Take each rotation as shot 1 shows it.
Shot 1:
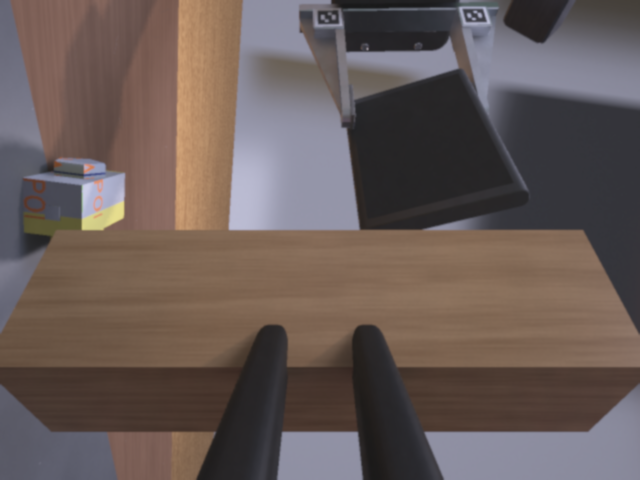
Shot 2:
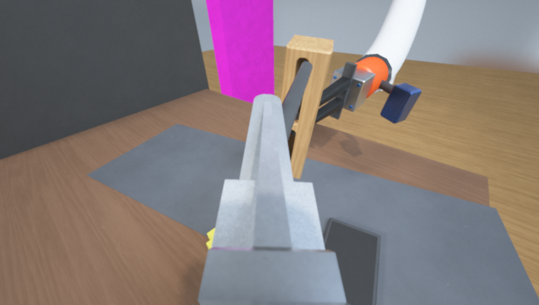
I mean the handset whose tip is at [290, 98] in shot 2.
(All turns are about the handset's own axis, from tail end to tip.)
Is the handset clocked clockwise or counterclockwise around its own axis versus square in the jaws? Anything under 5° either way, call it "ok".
Counterclockwise
